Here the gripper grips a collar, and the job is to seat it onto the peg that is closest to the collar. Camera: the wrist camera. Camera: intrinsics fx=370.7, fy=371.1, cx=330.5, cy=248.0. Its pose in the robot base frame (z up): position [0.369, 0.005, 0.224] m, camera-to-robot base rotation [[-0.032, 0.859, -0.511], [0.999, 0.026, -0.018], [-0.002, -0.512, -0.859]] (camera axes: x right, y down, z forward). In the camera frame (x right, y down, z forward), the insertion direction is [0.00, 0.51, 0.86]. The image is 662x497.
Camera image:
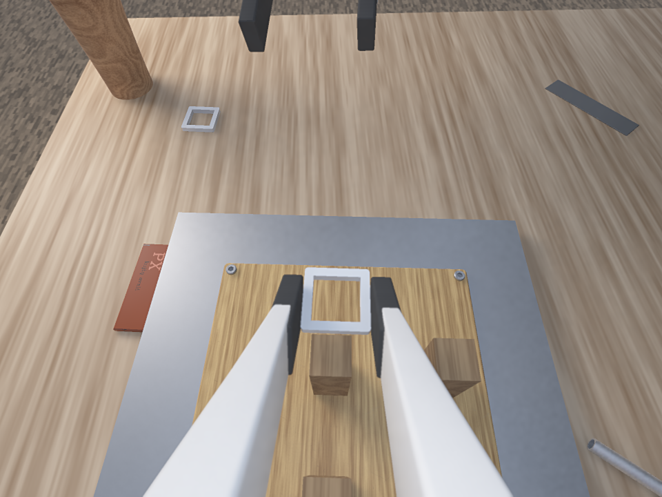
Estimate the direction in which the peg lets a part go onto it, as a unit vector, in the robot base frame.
[0.00, 0.00, -1.00]

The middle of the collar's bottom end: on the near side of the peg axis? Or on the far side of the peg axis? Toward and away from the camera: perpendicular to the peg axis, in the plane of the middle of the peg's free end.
Far side

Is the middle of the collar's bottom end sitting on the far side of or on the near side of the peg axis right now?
Far side

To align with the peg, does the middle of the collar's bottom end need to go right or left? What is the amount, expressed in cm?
Left, 0.20 cm

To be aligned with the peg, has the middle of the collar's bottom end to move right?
No

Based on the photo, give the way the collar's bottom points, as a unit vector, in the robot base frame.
[0.01, -0.01, -1.00]

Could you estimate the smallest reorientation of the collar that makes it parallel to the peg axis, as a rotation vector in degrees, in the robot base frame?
[1, 0, 0]

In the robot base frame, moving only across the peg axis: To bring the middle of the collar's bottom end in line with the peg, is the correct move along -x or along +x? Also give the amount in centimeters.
+x, 1.83 cm

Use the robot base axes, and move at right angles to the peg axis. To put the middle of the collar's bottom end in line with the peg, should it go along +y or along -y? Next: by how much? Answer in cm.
-y, 0.17 cm
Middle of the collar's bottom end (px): (336, 301)
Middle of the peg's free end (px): (330, 354)
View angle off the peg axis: 14.8°

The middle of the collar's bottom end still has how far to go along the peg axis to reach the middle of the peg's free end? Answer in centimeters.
Unclear when looking along the axis: about 1.20 to 2.90 cm. A side view would settle it.
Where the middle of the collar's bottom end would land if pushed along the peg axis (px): (335, 314)
